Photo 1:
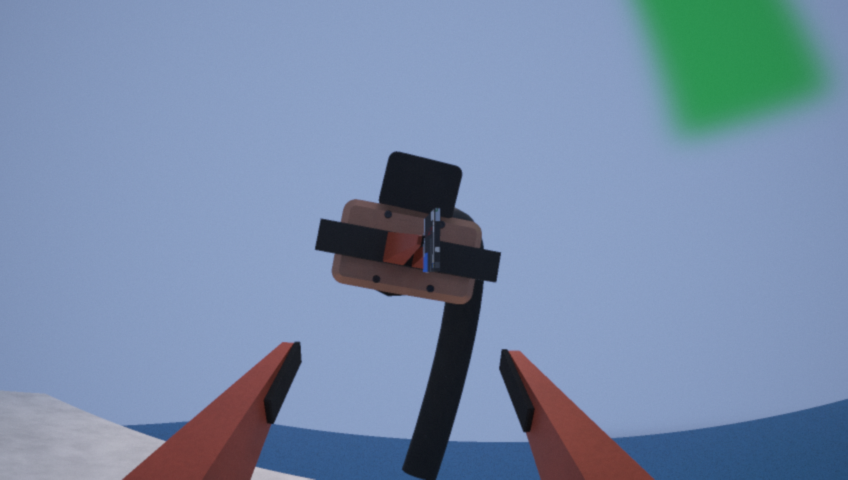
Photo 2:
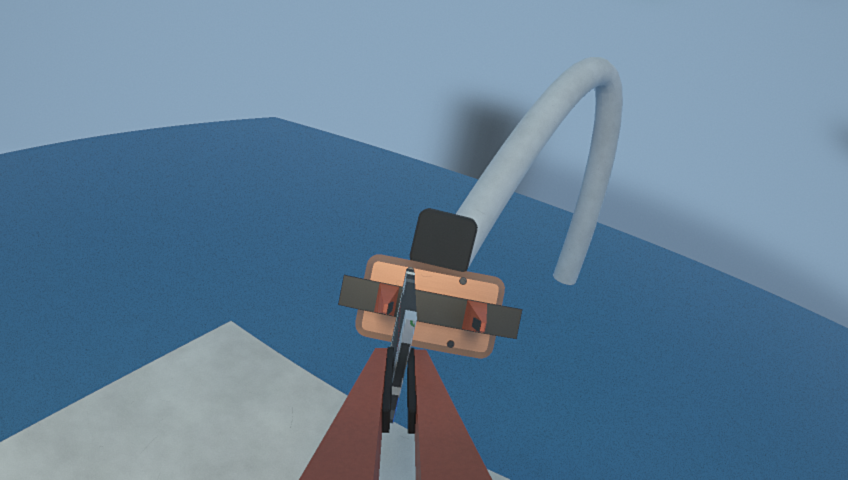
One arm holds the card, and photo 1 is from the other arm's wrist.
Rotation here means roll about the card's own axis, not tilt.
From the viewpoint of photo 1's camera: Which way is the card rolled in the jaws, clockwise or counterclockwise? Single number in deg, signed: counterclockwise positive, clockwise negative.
+9
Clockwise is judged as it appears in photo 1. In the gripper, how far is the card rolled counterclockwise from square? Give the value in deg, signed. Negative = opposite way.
+9
